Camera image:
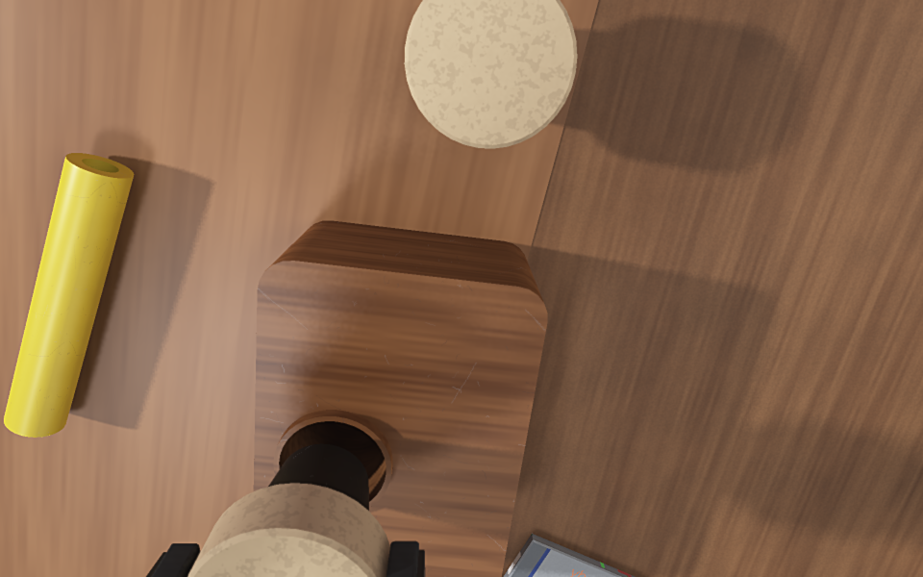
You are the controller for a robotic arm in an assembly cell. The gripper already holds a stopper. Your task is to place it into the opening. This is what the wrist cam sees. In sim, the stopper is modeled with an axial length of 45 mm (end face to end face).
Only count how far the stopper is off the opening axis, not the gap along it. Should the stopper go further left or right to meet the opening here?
right

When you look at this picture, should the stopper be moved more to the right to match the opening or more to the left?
right

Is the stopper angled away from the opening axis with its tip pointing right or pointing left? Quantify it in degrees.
1 degree left

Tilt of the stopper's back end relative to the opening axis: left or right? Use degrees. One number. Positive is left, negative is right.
-1

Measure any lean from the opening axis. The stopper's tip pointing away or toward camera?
away

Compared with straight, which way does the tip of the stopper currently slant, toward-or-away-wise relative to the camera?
Away from the camera

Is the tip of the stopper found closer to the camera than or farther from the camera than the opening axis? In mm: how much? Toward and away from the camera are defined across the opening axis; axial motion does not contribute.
0.4 mm farther
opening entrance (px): [332, 468]
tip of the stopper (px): [323, 483]
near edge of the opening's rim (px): [347, 423]
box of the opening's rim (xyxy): [279, 421, 386, 512]
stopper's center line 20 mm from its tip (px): [309, 532]
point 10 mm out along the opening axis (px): [325, 490]
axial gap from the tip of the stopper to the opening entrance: 6.9 mm
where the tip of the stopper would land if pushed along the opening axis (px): [328, 468]
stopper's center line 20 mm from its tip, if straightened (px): [306, 534]
